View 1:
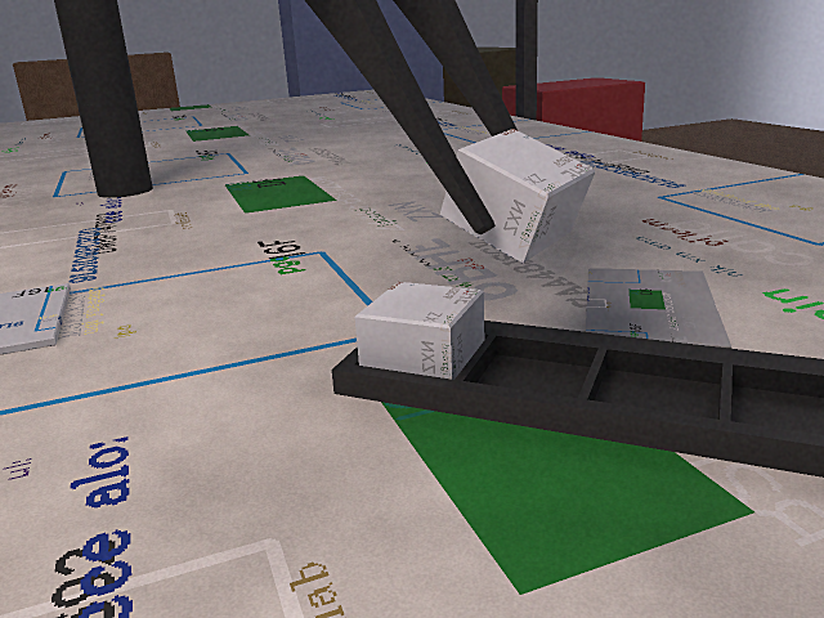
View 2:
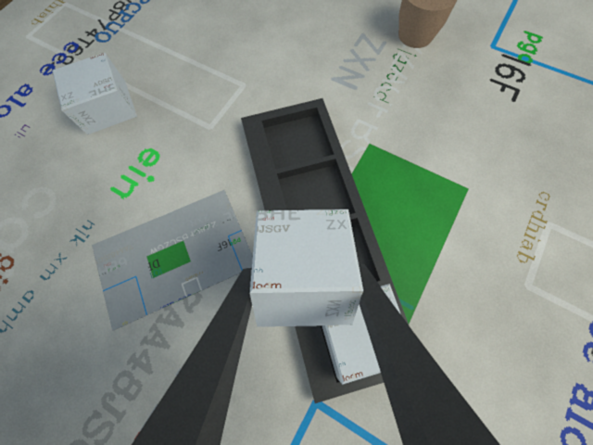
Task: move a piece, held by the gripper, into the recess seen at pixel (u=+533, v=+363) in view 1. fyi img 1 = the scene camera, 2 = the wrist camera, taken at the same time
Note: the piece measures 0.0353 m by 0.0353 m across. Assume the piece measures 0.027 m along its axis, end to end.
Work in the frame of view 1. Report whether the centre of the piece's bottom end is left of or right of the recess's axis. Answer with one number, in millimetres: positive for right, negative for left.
-10

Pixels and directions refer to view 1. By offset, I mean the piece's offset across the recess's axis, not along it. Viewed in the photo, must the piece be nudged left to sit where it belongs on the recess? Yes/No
No

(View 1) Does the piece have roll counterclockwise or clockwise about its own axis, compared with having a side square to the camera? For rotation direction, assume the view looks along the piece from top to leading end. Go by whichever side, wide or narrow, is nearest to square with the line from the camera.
Clockwise

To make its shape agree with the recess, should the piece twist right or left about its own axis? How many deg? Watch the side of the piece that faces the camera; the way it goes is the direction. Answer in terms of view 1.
Right, 14 deg

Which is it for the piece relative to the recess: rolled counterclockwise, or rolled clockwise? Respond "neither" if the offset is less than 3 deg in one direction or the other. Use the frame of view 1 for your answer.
Clockwise

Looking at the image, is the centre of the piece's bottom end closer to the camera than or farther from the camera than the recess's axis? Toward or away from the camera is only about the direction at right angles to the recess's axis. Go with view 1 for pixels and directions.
Farther

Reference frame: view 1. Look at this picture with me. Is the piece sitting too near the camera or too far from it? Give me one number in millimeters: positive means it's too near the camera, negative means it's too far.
-27 mm

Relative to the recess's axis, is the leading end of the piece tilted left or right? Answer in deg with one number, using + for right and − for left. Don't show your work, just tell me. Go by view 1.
-18

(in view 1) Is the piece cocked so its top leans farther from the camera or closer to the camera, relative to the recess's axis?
Closer

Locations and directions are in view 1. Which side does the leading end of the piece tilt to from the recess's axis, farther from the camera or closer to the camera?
Farther
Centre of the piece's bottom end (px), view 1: (505, 225)
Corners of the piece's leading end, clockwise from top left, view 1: (442, 217), (492, 193), (566, 233), (521, 263)
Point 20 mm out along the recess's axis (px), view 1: (533, 310)
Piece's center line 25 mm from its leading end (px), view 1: (527, 163)
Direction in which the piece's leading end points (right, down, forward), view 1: [-0.22, 0.78, 0.59]
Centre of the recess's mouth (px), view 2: (336, 257)
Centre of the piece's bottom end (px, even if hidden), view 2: (302, 285)
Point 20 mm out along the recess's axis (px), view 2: (339, 247)
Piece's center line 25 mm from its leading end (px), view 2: (304, 248)
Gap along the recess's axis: 42 mm
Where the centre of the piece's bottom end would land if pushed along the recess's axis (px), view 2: (303, 297)
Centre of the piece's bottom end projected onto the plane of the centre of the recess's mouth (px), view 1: (506, 331)
